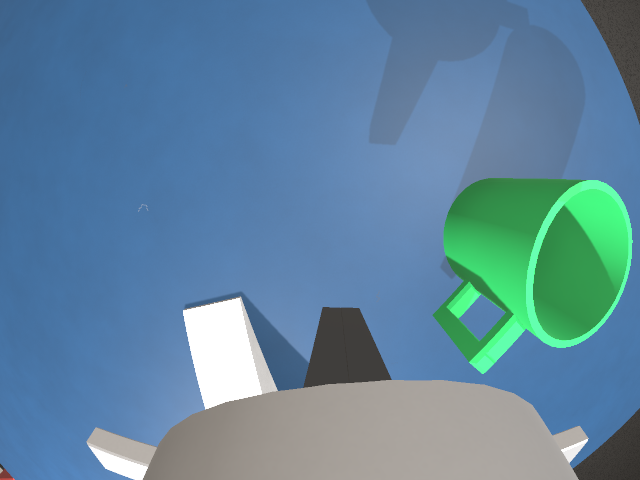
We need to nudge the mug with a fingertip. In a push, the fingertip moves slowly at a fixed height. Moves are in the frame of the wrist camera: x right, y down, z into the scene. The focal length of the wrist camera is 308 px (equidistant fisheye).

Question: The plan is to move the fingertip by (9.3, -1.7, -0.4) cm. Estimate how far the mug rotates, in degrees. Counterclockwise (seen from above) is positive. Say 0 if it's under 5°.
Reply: 0

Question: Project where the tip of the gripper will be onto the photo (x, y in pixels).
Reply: (540, 267)

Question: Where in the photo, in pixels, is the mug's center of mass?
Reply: (518, 254)

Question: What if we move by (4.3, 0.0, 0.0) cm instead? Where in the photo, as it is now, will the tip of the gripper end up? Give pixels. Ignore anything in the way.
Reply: (442, 310)

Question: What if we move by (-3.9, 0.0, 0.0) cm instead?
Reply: (242, 313)
